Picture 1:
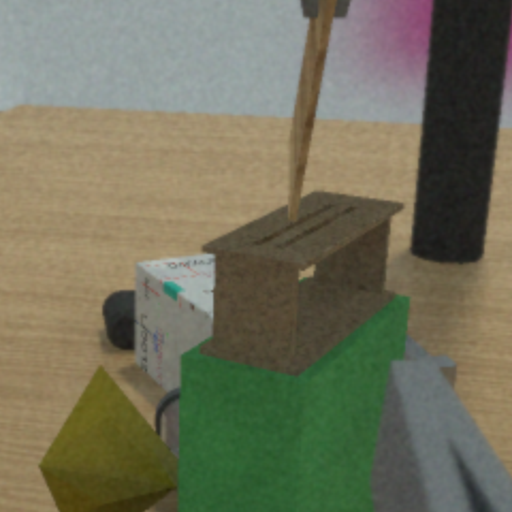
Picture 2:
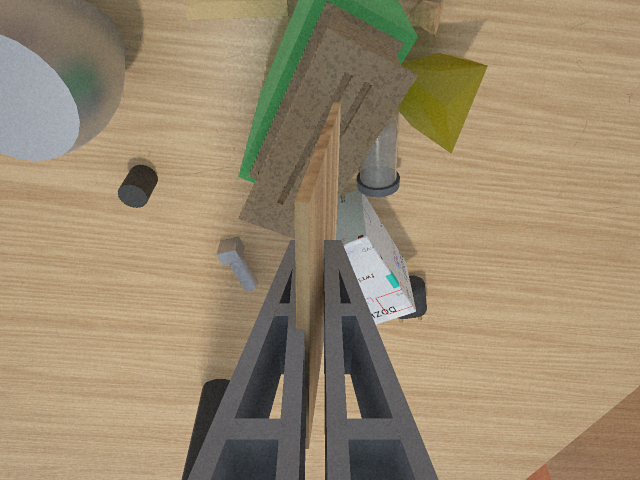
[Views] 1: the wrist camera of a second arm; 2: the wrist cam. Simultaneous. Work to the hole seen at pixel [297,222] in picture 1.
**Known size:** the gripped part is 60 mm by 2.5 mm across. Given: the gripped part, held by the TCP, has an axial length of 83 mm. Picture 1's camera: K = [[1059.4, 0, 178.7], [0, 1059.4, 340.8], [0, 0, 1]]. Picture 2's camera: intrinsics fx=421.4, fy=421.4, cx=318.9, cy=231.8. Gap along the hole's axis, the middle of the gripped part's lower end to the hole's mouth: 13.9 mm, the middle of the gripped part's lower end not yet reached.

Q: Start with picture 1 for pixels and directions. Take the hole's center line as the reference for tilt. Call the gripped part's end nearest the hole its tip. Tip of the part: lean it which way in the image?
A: Right

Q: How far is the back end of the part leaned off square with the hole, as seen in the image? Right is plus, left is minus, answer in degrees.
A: 6.2°

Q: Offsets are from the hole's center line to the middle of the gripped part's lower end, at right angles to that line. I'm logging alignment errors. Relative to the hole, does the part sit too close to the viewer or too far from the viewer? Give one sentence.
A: It sits too far from the viewer.

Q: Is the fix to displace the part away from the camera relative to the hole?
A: No

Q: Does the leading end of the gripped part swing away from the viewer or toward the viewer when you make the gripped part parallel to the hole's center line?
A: Toward

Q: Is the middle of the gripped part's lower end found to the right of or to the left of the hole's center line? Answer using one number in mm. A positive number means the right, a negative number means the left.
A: -2.4

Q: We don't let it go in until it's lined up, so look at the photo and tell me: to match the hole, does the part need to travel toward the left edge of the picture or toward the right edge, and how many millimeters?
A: Toward the right edge, 2.4 mm

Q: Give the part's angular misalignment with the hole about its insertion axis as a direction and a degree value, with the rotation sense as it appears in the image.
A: anticlockwise 26.0 deg

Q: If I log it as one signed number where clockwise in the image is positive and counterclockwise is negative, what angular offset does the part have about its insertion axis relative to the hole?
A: -26.0°
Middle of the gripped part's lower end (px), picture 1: (292, 176)
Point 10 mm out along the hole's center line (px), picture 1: (299, 192)
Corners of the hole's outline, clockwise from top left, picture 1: (251, 243), (329, 203), (337, 204), (259, 245)
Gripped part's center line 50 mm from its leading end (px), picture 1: (318, 26)
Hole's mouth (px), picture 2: (328, 153)
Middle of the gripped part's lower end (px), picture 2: (334, 187)
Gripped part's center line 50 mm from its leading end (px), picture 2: (320, 258)
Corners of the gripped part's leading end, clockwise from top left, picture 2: (333, 102), (340, 103), (335, 257), (329, 257)
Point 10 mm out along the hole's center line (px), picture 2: (328, 168)
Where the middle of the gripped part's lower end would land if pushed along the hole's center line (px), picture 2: (333, 166)
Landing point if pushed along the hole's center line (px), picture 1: (290, 218)
